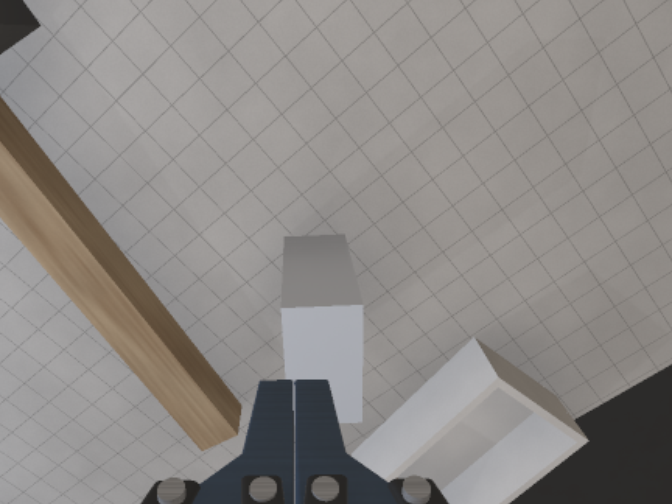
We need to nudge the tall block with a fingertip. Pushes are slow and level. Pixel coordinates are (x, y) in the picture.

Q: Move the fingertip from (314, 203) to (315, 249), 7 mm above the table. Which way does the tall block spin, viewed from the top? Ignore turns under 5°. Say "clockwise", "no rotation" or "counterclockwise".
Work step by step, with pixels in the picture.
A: In the picture, it goes mostly down.
The center of mass is at (319, 320). Projected to the push's height, it's at (316, 291).
The push's line passes through the center of mass.
Pushing down, through the center of mass, slides it with almost no turn.
Answer: no rotation
